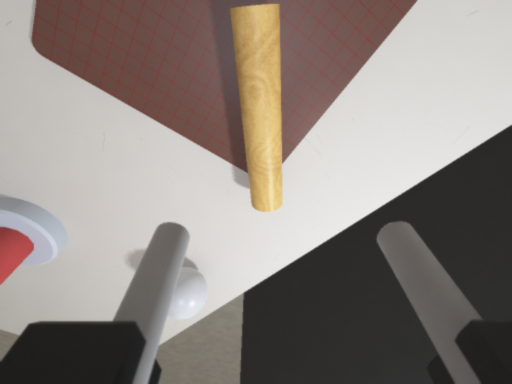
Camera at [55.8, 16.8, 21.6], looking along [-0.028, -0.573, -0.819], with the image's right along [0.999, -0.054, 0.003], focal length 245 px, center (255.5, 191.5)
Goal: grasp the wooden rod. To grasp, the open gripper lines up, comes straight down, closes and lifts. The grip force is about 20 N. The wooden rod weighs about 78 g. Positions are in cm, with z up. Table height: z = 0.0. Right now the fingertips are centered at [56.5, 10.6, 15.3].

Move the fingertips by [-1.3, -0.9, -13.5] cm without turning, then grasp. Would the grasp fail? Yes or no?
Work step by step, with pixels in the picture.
Open fingertips: [212, 125] and [292, 125]
Their height above the table: 1.8 cm
Way in: clear.
The fingers overlap it by 1.4 cm from their tips.
Width at the pads: 3.0 cm
Once gripped, the pads press on it about 15° from head-on.
Weight: about 78 g
Center of mass: [262, 126], 0.1 cm horizontally from the middle of where it's gripped
The pads can hold that.
Answer: No
